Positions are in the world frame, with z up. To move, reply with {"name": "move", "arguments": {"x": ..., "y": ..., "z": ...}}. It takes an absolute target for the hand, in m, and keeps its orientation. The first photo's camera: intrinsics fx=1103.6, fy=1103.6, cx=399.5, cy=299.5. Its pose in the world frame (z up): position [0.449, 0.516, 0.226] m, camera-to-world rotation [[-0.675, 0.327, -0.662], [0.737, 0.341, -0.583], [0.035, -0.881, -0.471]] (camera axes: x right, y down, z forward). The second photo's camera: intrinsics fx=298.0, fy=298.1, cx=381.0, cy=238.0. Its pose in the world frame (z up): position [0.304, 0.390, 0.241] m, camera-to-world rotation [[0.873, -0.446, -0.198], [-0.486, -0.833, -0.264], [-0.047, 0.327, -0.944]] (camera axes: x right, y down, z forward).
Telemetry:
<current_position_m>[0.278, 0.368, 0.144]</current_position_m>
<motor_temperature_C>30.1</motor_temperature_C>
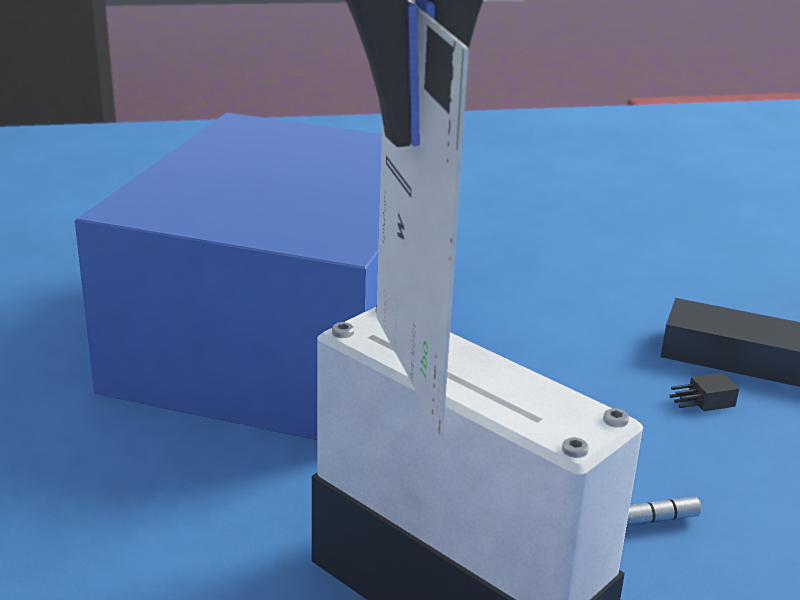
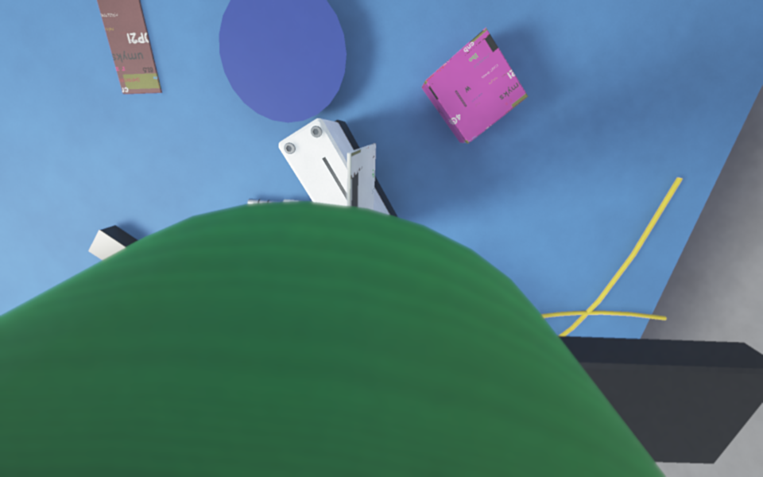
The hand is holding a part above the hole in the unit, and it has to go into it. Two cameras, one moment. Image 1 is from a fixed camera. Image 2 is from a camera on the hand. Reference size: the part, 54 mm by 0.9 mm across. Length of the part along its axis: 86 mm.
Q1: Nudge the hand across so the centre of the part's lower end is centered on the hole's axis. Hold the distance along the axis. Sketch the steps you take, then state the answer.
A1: Now at [0.278, 0.368, 0.144]
Move by [-0.014, 0.002, 0.000]
x: 0.278 - 0.014 = 0.264
y: 0.368 + 0.002 = 0.370
z: 0.144 + 0.000 = 0.144
Answer: {"name": "move", "arguments": {"x": 0.264, "y": 0.370, "z": 0.144}}
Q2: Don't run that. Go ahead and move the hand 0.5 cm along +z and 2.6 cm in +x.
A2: {"name": "move", "arguments": {"x": 0.304, "y": 0.368, "z": 0.149}}
